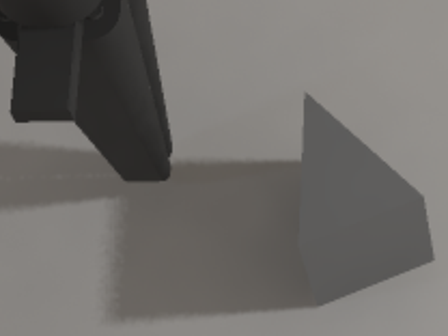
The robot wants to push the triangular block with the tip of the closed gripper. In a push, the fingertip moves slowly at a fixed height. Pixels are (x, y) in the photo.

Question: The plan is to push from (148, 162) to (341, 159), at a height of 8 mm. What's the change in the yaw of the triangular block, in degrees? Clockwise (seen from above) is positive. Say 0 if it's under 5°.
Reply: 34

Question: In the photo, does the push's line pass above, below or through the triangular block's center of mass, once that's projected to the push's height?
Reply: Above it

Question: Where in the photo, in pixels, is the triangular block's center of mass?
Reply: (350, 210)
